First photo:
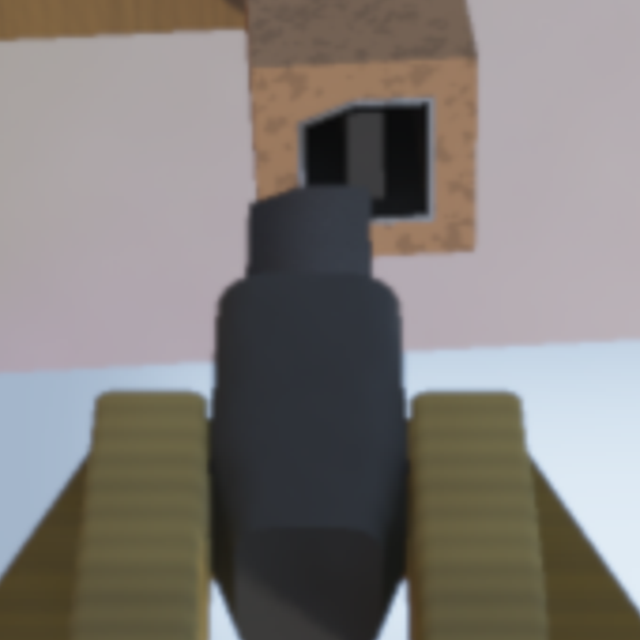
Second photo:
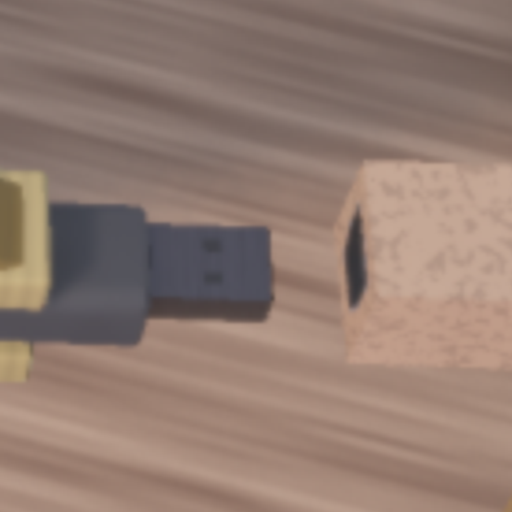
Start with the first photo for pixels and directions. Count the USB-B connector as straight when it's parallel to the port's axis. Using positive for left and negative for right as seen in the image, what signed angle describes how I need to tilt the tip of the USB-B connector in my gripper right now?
3°

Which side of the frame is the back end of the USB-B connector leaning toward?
Left

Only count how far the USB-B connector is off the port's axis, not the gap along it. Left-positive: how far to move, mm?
-4.1 mm

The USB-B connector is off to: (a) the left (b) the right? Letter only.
a

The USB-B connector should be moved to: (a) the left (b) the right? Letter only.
b

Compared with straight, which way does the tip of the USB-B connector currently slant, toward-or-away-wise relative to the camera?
Away from the camera

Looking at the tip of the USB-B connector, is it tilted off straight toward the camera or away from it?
Away

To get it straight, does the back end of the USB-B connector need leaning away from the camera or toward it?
Away from the camera
